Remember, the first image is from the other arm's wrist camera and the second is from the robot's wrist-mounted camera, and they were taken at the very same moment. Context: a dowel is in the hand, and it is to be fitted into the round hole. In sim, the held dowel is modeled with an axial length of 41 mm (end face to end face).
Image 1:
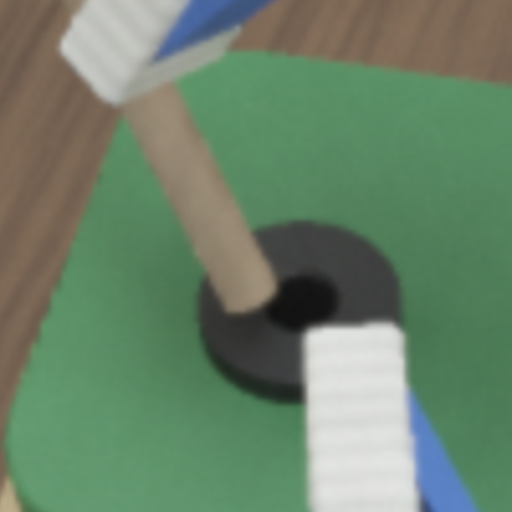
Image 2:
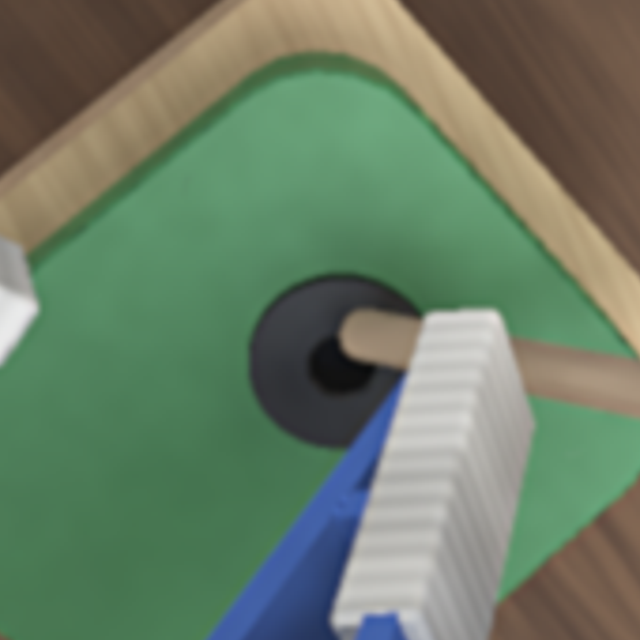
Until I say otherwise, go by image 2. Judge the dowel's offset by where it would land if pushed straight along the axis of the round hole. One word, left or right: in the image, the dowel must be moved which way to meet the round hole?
left
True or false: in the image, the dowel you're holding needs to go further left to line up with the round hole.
True
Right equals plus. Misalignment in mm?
1.8 mm
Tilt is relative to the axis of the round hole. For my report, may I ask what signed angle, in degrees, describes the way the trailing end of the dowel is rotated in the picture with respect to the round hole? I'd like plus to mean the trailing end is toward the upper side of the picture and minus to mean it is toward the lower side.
+2°
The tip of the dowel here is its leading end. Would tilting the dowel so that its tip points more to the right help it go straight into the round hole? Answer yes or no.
yes
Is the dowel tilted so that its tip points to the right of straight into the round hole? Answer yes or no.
no
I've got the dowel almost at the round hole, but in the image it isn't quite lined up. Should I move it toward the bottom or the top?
bottom
